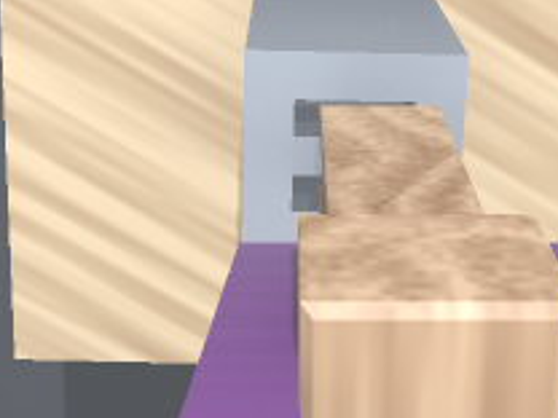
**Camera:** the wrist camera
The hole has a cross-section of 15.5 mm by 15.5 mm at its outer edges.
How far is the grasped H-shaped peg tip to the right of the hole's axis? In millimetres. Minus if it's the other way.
3.2
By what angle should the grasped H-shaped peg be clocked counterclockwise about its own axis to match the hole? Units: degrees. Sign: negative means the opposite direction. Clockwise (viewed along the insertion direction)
-1
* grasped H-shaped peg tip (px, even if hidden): (378, 159)
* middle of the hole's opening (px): (352, 157)
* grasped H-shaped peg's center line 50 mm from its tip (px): (429, 398)
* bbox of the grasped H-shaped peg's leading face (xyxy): [325, 110, 431, 207]
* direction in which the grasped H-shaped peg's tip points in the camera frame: [0.00, -0.23, 0.97]
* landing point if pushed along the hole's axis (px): (376, 154)
